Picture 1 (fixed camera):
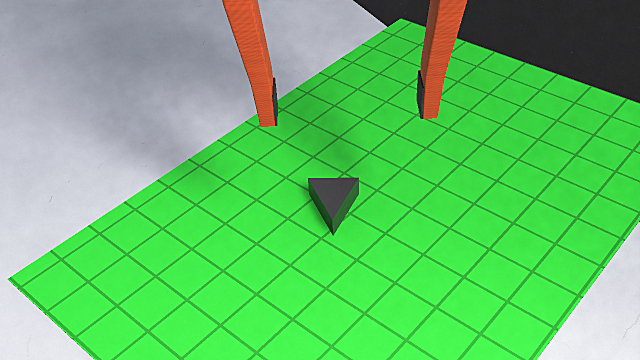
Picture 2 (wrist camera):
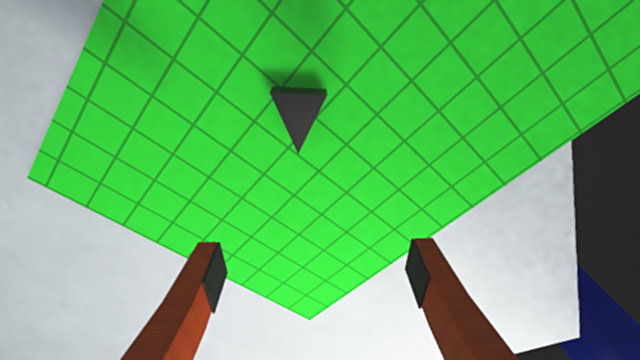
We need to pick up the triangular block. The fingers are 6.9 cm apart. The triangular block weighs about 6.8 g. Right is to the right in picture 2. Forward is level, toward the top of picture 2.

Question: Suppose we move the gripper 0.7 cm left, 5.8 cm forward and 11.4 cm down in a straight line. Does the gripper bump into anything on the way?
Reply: Yes.
